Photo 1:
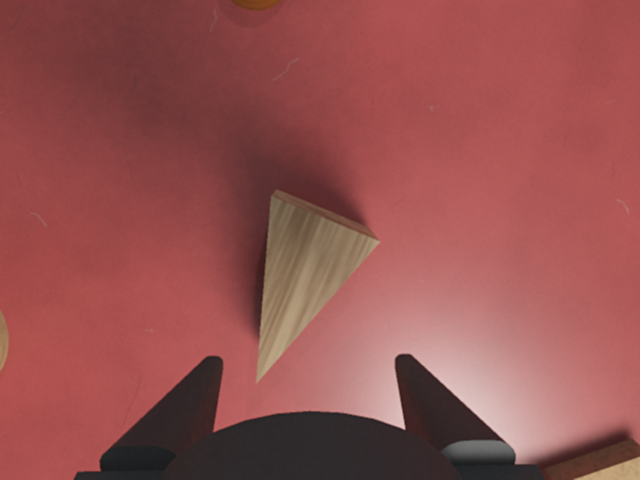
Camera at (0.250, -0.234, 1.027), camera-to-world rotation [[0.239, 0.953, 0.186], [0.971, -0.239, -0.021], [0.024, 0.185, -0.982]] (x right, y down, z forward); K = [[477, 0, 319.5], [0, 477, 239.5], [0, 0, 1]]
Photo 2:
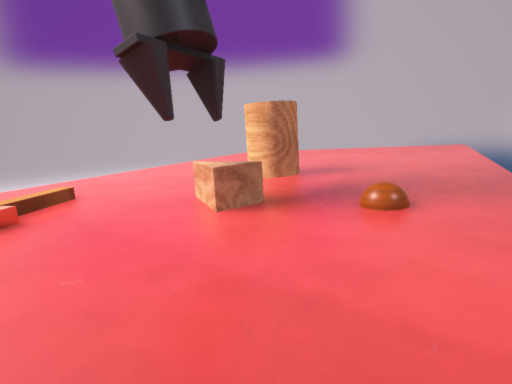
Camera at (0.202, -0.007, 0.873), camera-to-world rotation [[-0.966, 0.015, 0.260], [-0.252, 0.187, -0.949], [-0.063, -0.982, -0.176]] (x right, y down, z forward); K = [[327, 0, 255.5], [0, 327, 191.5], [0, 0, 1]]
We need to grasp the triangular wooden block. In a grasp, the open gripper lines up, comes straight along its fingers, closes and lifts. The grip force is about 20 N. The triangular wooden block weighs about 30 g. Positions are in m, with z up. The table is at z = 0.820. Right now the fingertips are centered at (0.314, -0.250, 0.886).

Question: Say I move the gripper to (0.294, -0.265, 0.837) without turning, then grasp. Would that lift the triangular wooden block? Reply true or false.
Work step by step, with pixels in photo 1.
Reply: Open fingertips: (196, 273) and (328, 272)
Their height above the table: 0.017 m
Way in: a finger hits the triangular wooden block at (330, 298).
Answer: false
